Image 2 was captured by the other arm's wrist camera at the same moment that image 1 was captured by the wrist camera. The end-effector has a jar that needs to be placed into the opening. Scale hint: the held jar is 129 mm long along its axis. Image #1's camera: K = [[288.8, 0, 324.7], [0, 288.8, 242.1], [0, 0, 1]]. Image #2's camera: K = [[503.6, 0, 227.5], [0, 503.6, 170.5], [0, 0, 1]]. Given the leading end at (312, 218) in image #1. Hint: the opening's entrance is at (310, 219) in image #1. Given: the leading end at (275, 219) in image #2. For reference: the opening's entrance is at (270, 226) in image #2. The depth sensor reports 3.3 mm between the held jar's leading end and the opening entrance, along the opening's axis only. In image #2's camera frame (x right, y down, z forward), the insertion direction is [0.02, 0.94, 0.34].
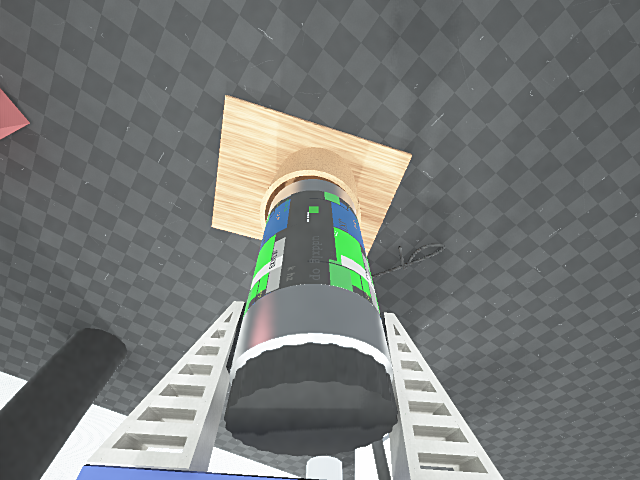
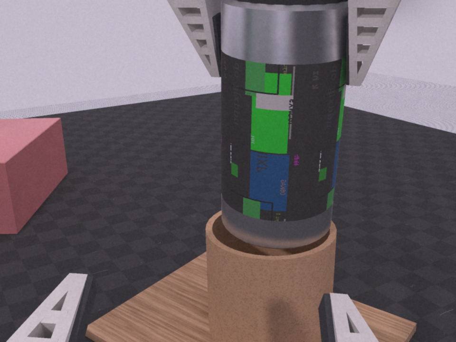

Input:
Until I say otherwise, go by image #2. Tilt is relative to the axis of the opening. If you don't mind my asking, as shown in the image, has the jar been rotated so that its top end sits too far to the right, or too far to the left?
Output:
Its top end sits 2° too far to the right.
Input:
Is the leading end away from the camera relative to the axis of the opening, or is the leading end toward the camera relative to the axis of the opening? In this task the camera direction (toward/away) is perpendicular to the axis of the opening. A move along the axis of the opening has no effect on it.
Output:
Away
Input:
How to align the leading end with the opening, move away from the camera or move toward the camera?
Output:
Toward
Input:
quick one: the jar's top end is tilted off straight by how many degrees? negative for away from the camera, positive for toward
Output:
+6°
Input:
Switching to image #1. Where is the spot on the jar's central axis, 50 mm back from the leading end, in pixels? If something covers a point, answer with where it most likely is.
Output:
(312, 266)
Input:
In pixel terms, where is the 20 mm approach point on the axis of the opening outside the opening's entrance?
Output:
(308, 233)
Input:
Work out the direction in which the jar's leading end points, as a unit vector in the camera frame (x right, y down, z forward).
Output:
[-0.03, -0.60, 0.80]
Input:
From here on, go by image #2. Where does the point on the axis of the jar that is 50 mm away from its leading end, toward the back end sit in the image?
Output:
(280, 135)
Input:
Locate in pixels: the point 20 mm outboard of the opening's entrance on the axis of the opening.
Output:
(270, 193)
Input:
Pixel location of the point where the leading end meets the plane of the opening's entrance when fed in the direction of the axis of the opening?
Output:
(275, 225)
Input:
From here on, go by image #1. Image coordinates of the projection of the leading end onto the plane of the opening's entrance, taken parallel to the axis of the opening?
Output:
(313, 216)
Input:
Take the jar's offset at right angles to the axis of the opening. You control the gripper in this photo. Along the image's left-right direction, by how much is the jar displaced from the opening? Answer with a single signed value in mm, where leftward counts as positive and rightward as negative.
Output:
-2 mm
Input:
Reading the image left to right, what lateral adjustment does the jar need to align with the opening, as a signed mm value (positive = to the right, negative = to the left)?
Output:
-2 mm
